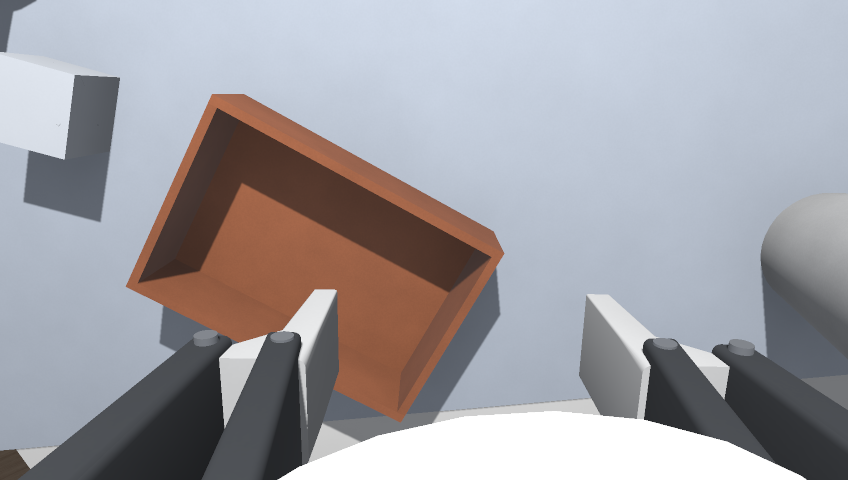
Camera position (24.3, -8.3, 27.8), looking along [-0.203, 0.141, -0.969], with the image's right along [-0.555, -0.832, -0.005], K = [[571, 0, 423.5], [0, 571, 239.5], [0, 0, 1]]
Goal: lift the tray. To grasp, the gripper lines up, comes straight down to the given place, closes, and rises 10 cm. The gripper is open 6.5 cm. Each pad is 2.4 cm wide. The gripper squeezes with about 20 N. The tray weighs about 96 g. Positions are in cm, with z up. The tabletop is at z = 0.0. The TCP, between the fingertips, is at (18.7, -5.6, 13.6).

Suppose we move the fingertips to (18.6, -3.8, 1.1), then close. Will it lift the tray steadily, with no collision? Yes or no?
No
